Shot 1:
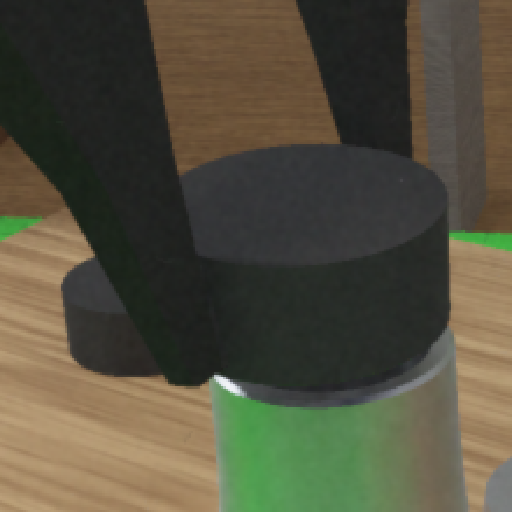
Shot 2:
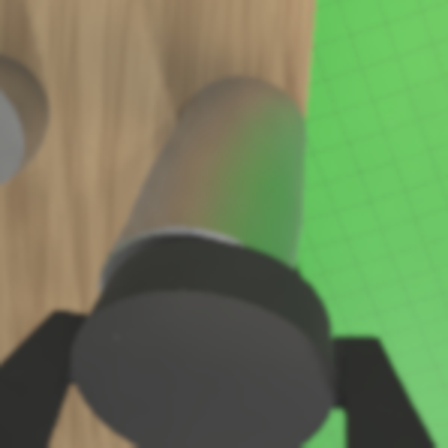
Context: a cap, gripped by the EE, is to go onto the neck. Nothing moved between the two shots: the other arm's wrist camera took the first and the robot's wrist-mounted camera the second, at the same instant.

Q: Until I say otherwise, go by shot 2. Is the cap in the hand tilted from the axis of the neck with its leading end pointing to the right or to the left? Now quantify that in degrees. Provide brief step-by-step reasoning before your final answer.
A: Leading end at (213, 329)
10 mm back along its center line: (207, 358)
If it were straight, that would be at (206, 359)
The difference has a component of 0.3 px to the right
At about 5.65 px/mm, that's 0.3 / 5.65 = 0.1 mm
Its rear end leans asin(0.1 / 10) = 1° that way, so its leading end points to the left
So: 1 degree left

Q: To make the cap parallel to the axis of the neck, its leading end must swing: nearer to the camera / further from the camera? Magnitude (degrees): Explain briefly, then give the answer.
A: If it were straight, the cap would be seen about 39° from end-on
It's seen about 37° from end-on
Its rear end leans 39 - 37 = 2° nearer to the camera, so its leading end points further from the camera
So: 2 degrees nearer
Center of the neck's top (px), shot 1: (330, 343)
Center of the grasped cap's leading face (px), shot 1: (306, 315)
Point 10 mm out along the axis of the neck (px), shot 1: (325, 286)
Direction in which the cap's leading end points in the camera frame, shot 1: [0.06, 0.90, 0.43]
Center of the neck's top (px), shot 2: (192, 306)
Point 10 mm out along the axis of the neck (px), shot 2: (183, 333)
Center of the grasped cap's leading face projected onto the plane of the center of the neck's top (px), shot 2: (218, 310)
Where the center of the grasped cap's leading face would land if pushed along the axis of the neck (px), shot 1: (309, 357)
